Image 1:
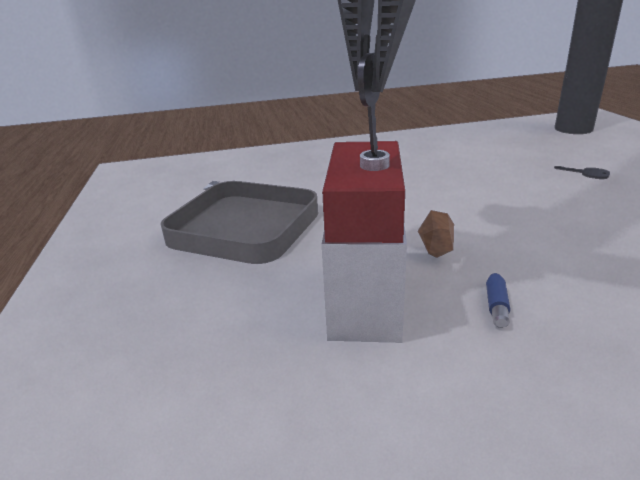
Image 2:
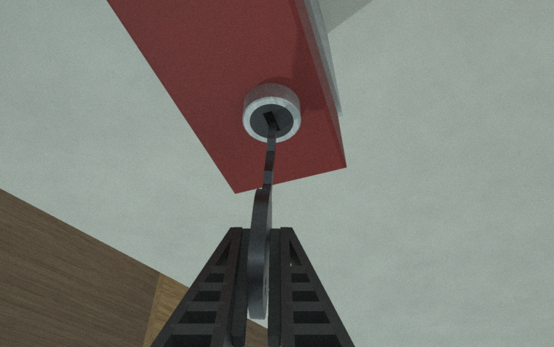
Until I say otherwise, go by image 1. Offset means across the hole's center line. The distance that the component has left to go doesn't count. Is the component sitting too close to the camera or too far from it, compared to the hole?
Too close
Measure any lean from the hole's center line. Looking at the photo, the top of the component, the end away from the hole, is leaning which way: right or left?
left
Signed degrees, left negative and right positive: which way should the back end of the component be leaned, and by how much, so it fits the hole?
+4°
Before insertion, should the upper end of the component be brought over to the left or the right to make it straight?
right
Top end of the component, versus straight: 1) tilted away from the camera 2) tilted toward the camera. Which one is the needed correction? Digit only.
1
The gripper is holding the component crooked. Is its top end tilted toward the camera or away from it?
toward
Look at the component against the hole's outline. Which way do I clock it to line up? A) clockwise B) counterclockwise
B
